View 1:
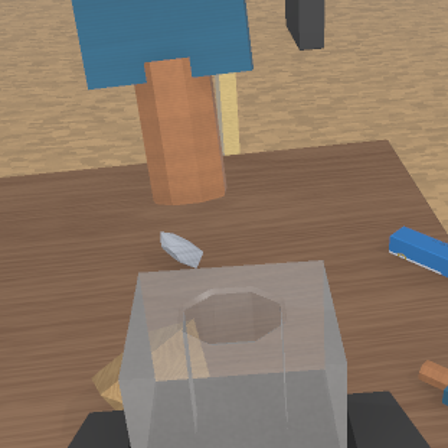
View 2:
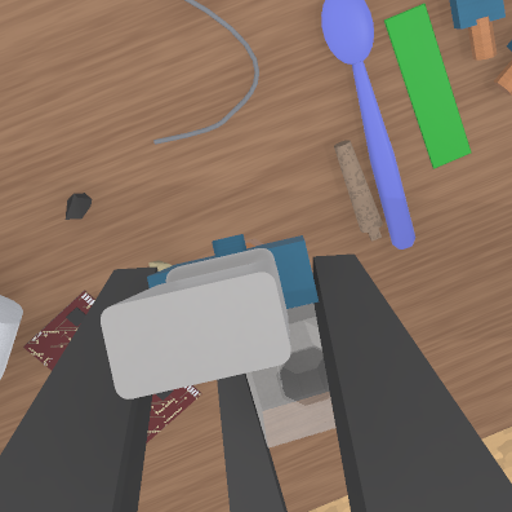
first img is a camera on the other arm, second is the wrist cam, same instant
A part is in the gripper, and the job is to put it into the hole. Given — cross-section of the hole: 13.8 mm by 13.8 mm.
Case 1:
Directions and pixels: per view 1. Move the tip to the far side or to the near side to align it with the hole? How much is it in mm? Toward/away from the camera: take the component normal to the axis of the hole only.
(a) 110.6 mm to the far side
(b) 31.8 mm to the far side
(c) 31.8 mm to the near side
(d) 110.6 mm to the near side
c
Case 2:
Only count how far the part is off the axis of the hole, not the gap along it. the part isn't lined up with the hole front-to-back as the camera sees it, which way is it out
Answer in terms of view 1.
back, away from the camera
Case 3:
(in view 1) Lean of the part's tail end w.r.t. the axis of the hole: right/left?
Left
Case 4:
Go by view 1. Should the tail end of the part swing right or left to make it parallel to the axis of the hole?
Right
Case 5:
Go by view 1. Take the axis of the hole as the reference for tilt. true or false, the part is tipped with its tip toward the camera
true
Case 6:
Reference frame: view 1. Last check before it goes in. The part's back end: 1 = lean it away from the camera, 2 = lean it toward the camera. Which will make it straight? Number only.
2
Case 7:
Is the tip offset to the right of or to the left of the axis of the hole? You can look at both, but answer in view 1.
Left
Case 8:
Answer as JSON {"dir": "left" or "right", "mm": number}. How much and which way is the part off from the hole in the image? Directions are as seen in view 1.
{"dir": "left", "mm": 4.4}
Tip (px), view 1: (191, 197)
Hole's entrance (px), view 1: (232, 313)
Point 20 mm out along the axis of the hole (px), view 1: (220, 177)
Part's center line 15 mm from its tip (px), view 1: (177, 106)
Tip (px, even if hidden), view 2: (250, 267)
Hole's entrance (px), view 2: (309, 377)
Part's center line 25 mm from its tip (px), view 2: (242, 277)
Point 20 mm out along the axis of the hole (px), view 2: (322, 417)
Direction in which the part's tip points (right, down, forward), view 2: [0.02, 0.03, 1.00]
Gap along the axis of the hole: 4.7 mm
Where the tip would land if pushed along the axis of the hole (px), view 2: (249, 261)
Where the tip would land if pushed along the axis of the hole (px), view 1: (194, 223)
